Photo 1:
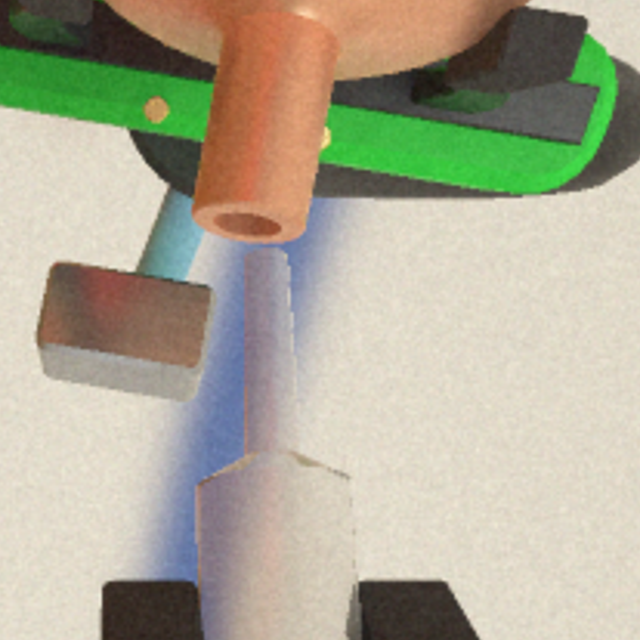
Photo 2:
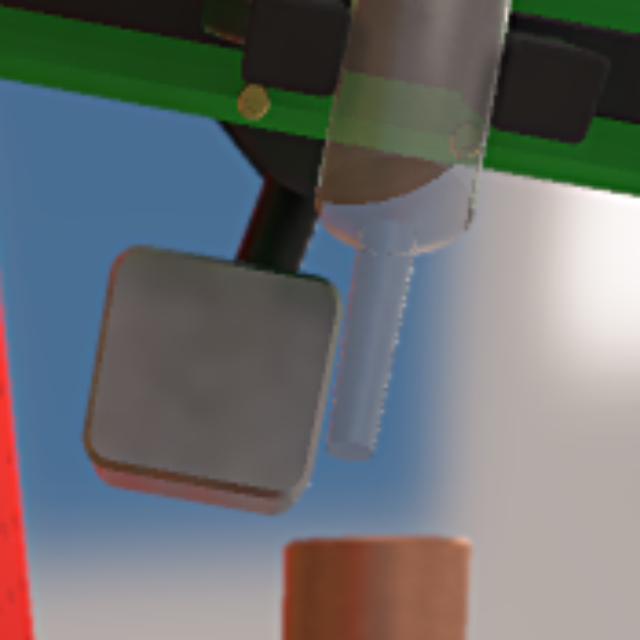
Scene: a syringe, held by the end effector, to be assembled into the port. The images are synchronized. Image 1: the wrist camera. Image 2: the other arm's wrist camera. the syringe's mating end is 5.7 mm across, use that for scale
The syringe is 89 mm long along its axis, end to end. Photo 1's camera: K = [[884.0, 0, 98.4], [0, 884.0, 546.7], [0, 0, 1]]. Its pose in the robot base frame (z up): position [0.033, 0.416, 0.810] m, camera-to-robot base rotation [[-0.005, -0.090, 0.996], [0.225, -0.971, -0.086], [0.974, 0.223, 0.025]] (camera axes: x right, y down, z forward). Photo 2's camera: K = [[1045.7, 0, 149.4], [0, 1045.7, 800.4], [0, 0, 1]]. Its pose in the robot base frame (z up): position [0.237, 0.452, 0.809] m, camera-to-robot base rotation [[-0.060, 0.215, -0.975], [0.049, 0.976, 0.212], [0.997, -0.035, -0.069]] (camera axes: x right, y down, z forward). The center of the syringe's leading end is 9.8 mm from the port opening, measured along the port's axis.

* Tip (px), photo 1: [265, 258]
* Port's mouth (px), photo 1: [246, 225]
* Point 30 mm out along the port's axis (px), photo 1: [204, 456]
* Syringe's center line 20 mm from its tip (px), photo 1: [271, 440]
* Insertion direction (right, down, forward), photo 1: [0.18, -0.98, -0.06]
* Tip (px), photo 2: [349, 451]
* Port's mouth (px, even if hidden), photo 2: [376, 541]
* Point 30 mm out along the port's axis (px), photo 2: [392, 130]
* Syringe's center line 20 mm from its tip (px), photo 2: [384, 255]
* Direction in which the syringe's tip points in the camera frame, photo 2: [-0.18, 0.98, -0.04]
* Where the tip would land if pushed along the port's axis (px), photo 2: [345, 553]
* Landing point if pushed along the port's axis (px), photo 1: [282, 165]
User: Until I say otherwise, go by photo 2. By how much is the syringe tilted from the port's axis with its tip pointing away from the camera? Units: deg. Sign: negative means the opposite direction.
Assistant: -15
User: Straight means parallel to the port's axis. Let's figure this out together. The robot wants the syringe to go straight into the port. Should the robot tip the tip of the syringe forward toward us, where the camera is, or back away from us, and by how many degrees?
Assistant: Back away from us, 15 degrees.
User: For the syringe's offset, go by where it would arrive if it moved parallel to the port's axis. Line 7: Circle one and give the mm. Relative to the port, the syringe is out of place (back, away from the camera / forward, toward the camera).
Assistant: Back, away from the camera, 20.5 mm
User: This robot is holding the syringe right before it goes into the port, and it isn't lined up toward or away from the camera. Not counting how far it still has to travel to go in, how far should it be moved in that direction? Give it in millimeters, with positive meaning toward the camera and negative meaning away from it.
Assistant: +20.5 mm
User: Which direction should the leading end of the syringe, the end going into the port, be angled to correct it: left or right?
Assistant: right
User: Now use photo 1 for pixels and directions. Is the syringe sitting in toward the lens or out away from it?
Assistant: in
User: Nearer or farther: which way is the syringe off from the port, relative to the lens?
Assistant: Nearer
